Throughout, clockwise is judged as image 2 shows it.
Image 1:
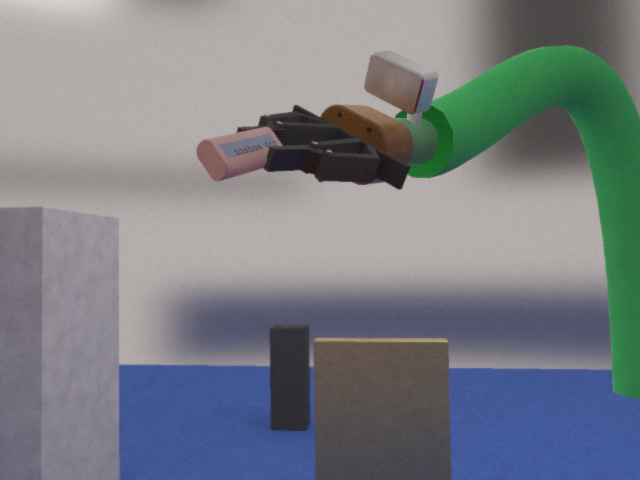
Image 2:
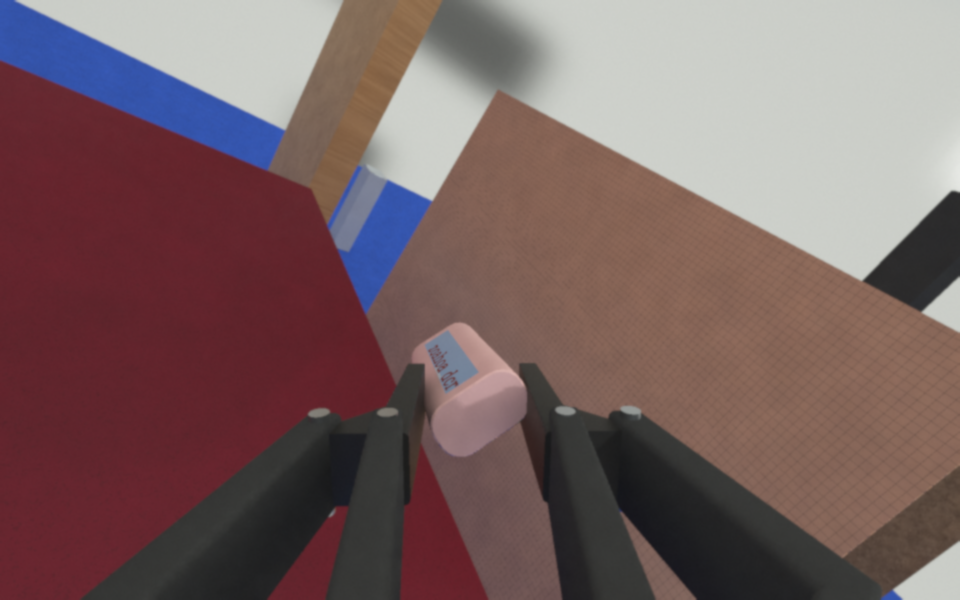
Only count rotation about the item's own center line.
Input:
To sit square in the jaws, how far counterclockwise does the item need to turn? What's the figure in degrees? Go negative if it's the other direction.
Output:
-31
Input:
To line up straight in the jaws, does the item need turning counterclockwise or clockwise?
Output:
clockwise
